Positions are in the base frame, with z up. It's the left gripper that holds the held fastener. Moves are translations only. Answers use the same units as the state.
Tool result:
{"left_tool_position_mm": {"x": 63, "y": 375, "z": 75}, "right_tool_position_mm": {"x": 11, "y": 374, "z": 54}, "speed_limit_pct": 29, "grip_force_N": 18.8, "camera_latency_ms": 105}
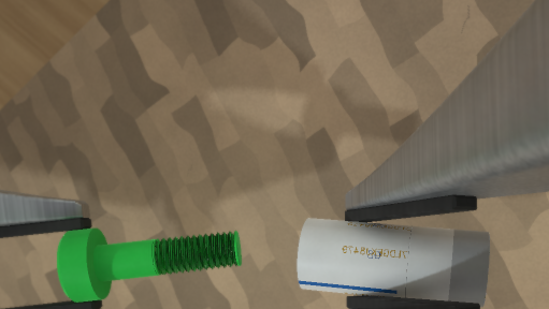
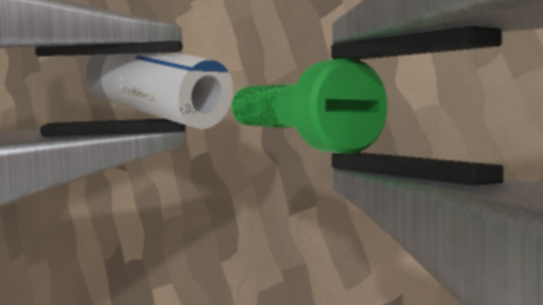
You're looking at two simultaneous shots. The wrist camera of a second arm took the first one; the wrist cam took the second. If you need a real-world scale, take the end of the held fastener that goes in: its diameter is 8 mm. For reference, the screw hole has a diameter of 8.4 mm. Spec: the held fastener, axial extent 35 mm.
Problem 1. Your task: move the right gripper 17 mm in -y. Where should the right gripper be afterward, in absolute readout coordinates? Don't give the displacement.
{"x": 11, "y": 357, "z": 54}
